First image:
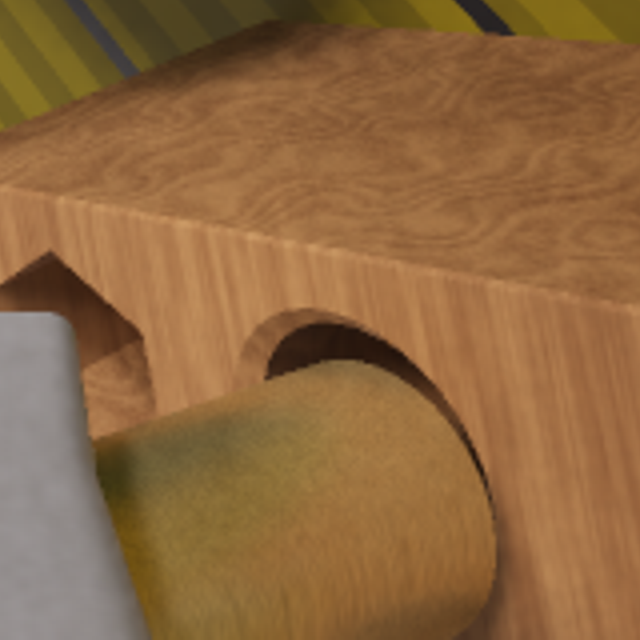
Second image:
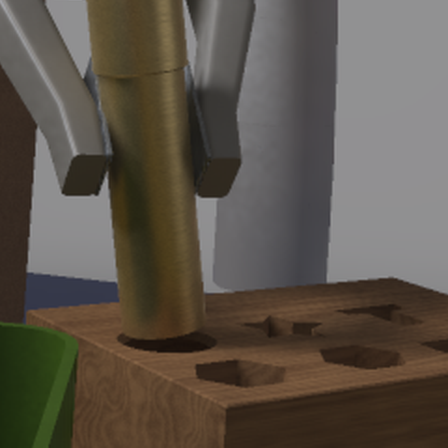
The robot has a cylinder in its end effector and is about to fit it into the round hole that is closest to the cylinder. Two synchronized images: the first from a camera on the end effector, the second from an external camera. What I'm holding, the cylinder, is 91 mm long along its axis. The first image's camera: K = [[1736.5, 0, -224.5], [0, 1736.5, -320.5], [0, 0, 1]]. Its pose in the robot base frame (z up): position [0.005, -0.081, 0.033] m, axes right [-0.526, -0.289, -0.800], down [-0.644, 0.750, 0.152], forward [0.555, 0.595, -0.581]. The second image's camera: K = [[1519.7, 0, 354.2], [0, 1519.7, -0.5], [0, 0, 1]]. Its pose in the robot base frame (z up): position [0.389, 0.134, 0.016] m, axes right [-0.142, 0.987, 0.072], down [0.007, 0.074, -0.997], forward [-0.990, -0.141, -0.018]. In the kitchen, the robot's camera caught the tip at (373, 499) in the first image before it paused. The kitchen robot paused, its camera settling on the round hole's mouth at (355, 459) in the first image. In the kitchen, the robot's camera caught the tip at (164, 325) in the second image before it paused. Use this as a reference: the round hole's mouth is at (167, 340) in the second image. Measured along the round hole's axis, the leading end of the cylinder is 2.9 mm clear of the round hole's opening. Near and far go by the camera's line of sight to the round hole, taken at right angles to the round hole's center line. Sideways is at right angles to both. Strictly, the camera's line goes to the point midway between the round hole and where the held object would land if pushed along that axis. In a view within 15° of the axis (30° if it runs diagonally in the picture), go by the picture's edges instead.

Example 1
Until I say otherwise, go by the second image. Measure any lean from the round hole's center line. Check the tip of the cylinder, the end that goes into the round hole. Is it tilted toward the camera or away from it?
Away from it

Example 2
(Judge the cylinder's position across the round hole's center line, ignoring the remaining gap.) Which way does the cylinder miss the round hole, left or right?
left

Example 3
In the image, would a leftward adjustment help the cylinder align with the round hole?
No

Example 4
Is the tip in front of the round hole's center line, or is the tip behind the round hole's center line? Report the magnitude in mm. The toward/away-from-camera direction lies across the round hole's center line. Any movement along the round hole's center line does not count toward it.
3.6 mm behind

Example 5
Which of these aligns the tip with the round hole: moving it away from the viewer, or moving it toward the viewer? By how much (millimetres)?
3.6 mm toward
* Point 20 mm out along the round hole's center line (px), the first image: (197, 567)
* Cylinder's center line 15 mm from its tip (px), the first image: (253, 550)
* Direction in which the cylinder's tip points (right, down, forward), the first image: [0.81, 0.02, 0.59]
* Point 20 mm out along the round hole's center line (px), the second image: (172, 261)
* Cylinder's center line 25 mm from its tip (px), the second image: (155, 229)
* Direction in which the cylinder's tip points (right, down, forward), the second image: [0.07, 0.99, 0.11]
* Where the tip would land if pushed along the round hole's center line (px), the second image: (163, 336)
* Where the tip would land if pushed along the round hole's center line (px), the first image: (395, 484)

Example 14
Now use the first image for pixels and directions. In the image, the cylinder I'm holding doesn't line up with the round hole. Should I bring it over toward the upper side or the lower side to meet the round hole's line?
upper

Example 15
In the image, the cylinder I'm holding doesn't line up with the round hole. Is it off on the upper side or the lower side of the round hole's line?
lower
